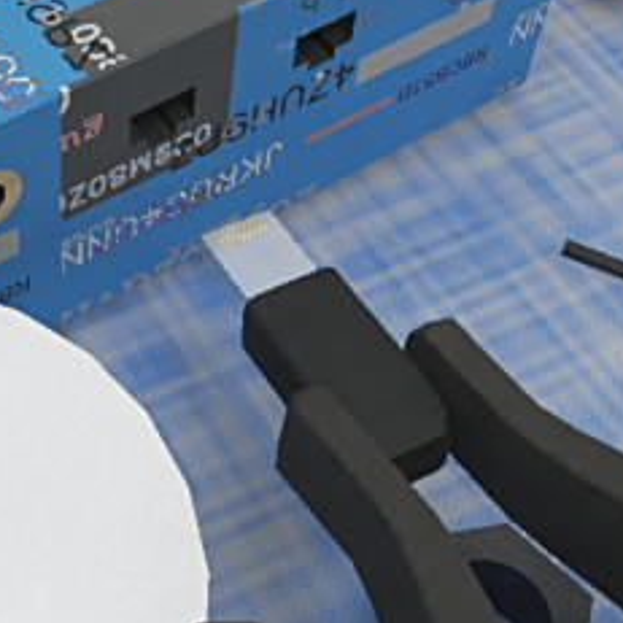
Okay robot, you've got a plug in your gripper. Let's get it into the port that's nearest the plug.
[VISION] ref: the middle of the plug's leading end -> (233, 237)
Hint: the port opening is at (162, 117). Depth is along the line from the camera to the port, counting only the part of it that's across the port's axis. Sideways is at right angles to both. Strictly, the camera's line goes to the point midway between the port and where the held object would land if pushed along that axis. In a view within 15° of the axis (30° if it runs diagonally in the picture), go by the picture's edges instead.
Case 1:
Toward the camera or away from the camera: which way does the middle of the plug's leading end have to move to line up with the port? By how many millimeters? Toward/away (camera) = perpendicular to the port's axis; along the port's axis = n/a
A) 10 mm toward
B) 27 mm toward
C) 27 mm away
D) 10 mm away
A

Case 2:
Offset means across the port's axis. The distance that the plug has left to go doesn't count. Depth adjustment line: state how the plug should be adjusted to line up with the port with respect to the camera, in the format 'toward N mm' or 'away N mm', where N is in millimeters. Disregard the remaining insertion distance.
toward 10 mm

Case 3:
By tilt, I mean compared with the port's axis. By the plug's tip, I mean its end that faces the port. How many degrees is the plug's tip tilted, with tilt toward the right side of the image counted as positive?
3°

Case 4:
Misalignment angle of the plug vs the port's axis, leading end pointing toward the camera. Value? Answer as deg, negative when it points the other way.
-7

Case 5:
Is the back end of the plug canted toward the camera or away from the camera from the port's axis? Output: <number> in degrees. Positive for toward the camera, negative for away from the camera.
7
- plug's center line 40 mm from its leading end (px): (386, 434)
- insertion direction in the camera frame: [-0.53, -0.62, 0.57]
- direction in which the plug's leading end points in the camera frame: [-0.43, -0.61, 0.67]
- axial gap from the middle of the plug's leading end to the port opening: 18 mm
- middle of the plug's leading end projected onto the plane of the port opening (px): (164, 160)
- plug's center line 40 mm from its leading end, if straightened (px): (410, 433)
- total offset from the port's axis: 11 mm
